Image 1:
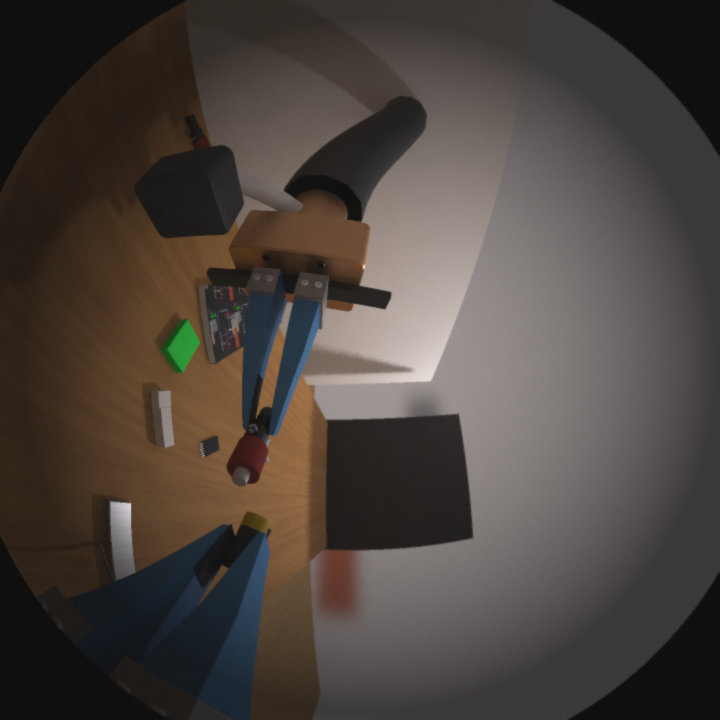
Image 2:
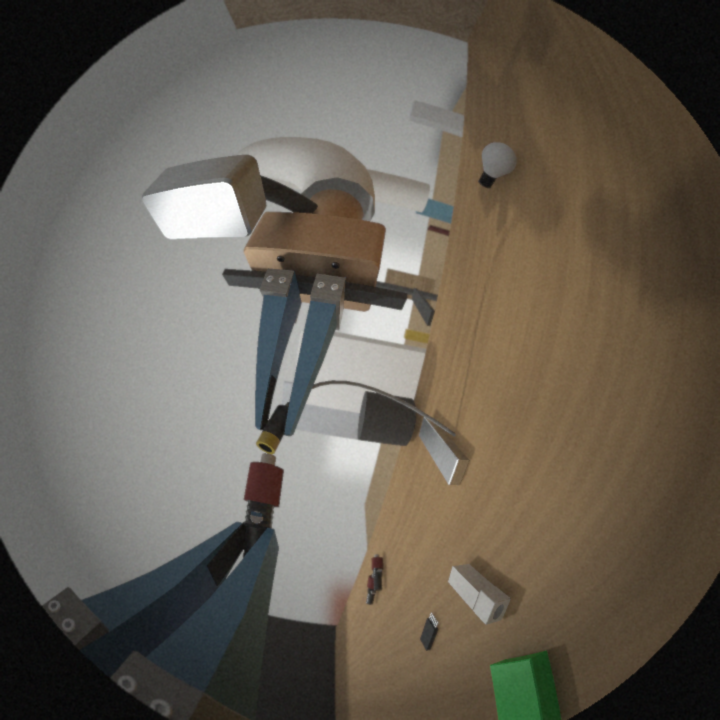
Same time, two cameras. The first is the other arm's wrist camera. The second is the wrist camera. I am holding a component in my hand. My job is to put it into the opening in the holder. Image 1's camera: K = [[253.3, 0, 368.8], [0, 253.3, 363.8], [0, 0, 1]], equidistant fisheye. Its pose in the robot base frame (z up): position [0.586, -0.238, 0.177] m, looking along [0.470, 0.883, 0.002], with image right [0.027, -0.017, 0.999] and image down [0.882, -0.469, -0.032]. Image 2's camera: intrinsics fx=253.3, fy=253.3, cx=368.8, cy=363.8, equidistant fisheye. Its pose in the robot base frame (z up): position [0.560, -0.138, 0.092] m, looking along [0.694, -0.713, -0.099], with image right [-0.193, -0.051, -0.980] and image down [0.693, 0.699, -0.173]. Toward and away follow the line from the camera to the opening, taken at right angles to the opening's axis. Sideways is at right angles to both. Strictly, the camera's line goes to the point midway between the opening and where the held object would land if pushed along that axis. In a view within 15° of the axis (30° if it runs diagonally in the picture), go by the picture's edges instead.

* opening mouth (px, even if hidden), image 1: (257, 518)
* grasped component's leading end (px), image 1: (238, 481)
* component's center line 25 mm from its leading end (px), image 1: (254, 445)
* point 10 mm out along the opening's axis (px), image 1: (265, 500)
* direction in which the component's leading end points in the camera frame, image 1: [0.08, 0.38, -0.92]
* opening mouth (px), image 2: (265, 447)
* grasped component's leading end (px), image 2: (269, 455)
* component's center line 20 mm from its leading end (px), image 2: (262, 497)
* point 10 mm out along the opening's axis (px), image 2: (257, 463)
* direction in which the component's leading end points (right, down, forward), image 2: [0.01, -0.77, 0.63]
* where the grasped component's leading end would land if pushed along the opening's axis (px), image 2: (276, 440)
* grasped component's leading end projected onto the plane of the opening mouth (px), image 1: (229, 498)
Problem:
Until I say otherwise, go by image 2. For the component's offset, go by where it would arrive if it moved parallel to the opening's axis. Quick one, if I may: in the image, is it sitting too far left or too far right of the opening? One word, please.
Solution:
right
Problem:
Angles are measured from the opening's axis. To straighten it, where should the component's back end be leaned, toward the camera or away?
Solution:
It should be leaned toward the camera.
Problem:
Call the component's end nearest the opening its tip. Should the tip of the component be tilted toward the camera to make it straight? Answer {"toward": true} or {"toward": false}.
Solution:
{"toward": false}
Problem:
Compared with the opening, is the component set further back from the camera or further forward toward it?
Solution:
Further forward
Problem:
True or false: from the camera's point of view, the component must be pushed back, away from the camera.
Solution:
True
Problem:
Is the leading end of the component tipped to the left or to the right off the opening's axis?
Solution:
left
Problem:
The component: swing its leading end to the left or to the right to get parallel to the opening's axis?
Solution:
right
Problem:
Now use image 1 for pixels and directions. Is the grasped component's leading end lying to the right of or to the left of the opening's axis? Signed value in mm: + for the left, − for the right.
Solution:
14
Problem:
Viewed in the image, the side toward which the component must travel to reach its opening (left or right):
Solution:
Right
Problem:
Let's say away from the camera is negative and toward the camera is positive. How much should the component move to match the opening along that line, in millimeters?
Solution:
-7 mm
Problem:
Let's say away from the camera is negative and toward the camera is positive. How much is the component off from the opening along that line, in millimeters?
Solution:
+7 mm
